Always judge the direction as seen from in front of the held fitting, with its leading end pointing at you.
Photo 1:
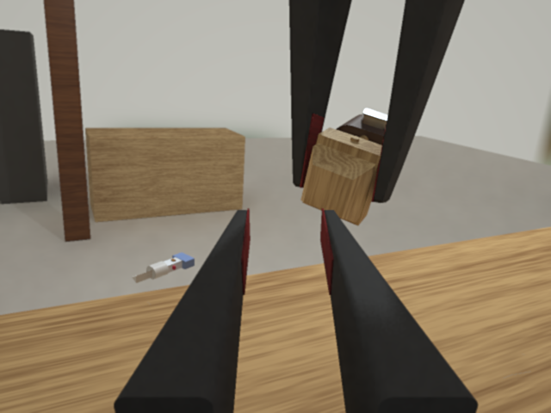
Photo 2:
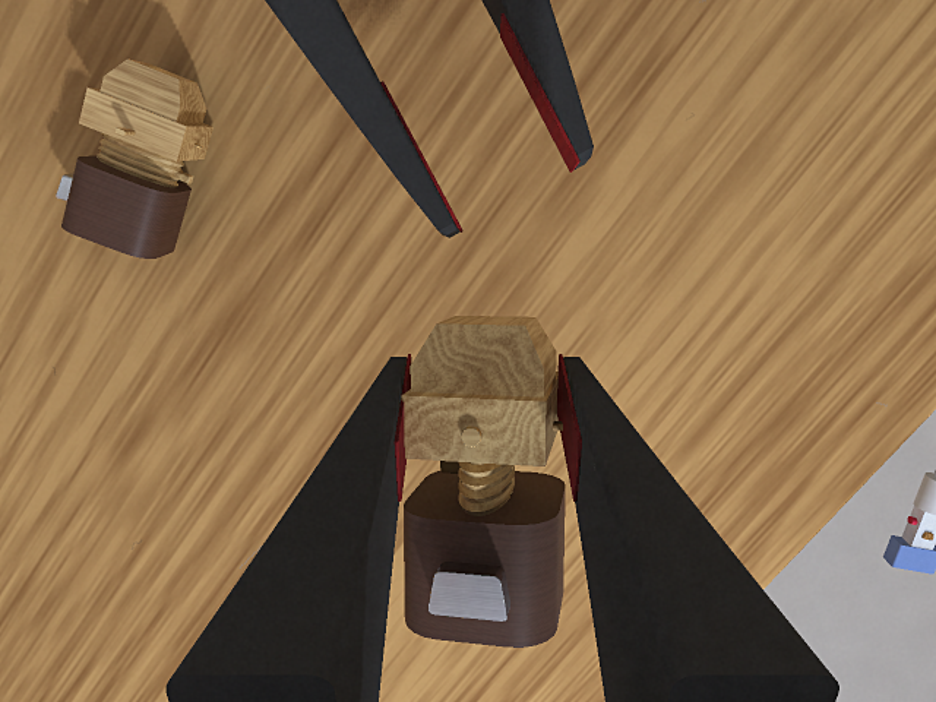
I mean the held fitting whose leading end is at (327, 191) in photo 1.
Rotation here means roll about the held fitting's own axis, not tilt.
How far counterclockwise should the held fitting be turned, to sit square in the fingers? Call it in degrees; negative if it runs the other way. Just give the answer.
+11.5
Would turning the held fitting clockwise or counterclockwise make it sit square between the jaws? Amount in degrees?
counterclockwise, 11.5 degrees
